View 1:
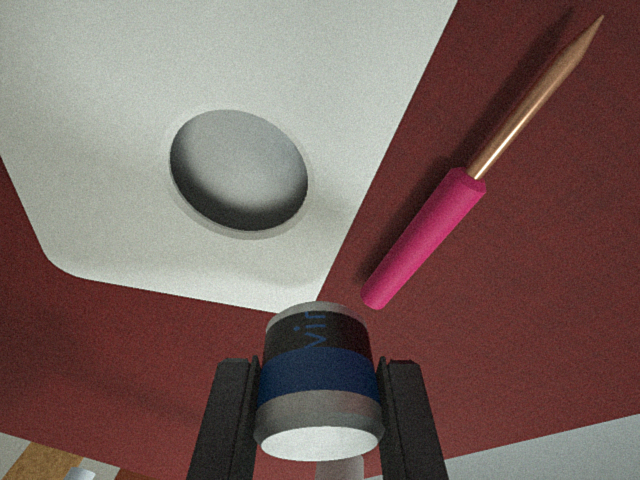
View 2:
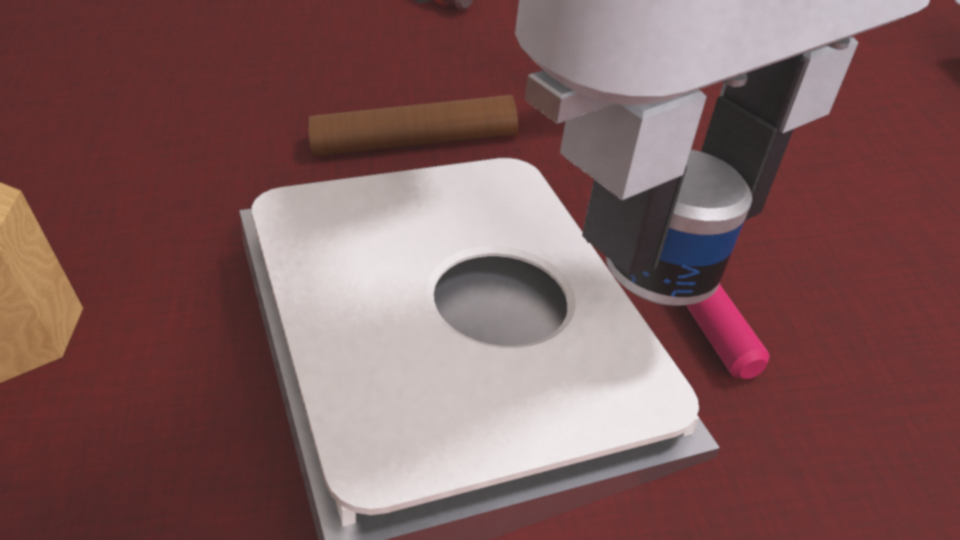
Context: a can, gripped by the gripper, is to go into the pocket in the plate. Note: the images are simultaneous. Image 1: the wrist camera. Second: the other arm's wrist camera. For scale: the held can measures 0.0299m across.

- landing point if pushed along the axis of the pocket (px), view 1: (317, 267)
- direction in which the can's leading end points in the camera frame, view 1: [-0.03, -0.66, 0.75]
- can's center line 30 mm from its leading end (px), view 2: (692, 176)
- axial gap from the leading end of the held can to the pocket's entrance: 24.7 mm
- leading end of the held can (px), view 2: (660, 272)
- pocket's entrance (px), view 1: (239, 183)
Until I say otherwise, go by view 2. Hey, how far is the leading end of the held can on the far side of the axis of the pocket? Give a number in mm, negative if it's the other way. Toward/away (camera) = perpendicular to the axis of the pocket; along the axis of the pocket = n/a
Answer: -5.1
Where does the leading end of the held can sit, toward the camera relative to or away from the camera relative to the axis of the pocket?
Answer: toward
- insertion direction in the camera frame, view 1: [0.01, -0.66, 0.75]
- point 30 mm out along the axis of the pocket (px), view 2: (513, 211)
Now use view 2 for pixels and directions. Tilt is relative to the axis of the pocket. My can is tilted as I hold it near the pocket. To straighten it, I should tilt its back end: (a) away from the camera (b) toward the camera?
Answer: b
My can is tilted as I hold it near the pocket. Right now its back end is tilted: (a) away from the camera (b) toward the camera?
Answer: a
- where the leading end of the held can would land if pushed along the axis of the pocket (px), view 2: (640, 337)
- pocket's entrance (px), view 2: (501, 293)
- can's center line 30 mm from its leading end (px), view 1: (319, 445)
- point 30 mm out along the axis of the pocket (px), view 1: (208, 256)
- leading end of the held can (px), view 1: (316, 327)
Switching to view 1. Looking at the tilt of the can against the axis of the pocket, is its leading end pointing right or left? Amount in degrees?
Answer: left, 2°
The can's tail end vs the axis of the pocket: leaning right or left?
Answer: right
